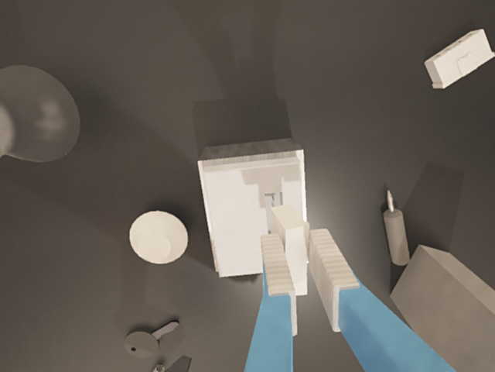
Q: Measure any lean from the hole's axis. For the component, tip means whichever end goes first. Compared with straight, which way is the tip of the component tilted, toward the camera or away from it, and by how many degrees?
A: Toward the camera, 14°
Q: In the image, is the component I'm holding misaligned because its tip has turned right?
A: No
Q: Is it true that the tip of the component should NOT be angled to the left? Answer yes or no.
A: yes
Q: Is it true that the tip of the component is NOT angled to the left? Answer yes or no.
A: no
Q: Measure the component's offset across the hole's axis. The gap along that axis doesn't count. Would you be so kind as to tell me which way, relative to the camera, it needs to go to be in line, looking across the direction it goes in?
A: Away from the camera
